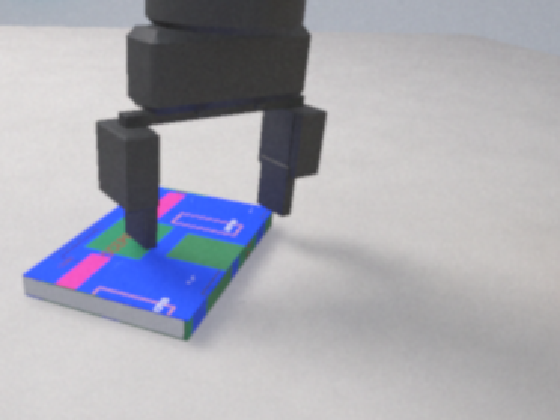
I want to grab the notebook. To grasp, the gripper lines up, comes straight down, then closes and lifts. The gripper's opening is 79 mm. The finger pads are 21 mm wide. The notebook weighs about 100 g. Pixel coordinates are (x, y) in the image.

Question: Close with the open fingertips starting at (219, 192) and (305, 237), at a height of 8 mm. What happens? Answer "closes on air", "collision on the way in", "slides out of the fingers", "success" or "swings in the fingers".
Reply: slides out of the fingers
